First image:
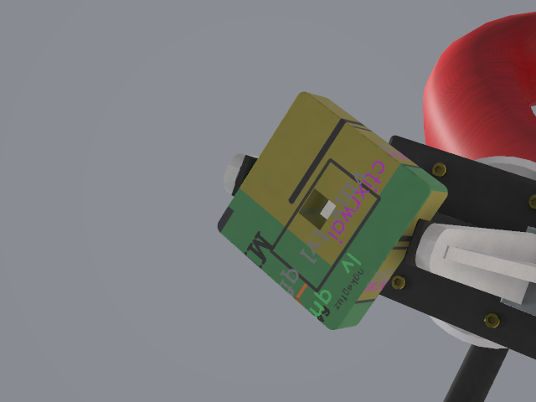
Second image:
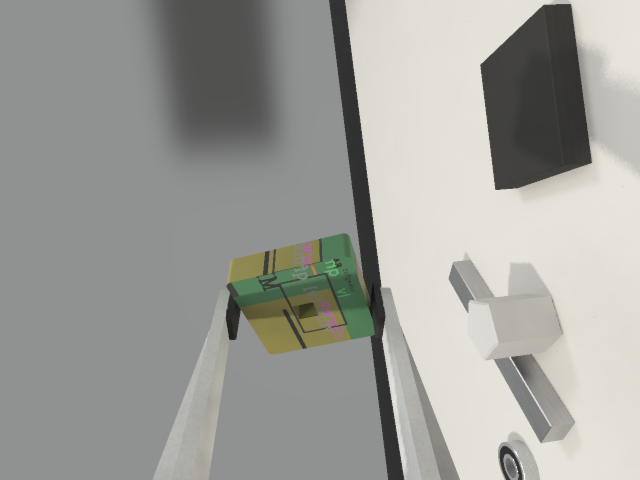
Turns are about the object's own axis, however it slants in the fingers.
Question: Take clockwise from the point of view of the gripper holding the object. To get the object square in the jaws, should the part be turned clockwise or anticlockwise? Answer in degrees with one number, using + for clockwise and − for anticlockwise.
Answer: 17.2
